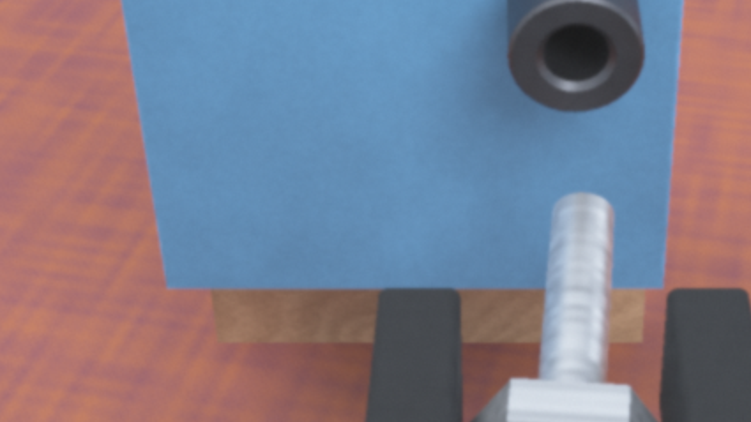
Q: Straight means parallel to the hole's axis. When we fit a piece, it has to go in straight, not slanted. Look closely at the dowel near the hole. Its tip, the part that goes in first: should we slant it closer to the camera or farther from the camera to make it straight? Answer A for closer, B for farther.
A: B
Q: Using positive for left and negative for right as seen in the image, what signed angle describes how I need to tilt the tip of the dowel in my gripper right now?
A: 5°
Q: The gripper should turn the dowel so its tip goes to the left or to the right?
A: So the tip goes to the left.
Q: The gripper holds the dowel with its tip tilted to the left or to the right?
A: The tip is tilted to the right.
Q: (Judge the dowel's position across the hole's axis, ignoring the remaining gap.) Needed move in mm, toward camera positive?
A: 18.1 mm
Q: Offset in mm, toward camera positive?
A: -18.1 mm
